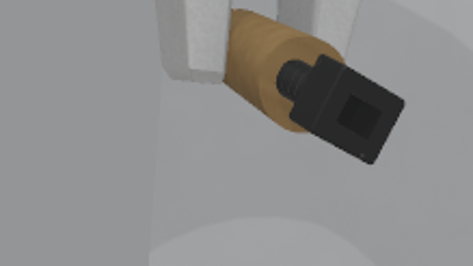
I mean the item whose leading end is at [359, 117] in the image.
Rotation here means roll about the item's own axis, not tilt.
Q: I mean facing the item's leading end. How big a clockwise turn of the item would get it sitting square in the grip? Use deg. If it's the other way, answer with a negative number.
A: -20
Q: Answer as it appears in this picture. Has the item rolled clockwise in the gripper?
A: Yes
